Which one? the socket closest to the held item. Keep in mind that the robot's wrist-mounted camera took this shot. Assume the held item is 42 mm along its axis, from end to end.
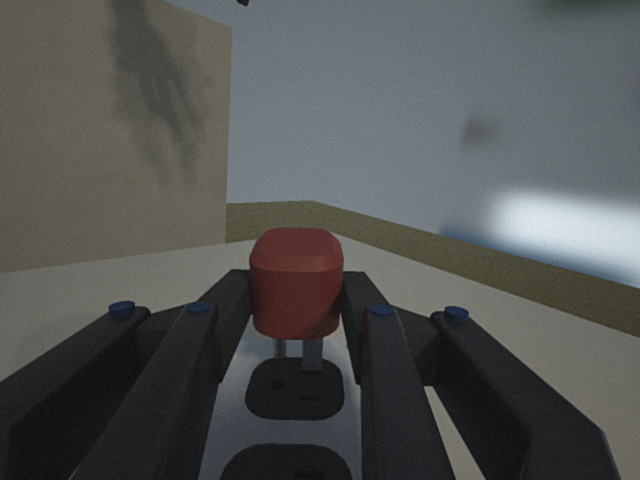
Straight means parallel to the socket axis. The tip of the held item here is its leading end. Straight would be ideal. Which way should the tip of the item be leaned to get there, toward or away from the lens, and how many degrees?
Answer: Toward the lens, 6°

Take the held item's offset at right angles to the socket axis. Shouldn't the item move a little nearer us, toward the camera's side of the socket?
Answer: Yes

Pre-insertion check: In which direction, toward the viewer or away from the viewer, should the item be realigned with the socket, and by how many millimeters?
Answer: Toward the viewer, 4.2 mm
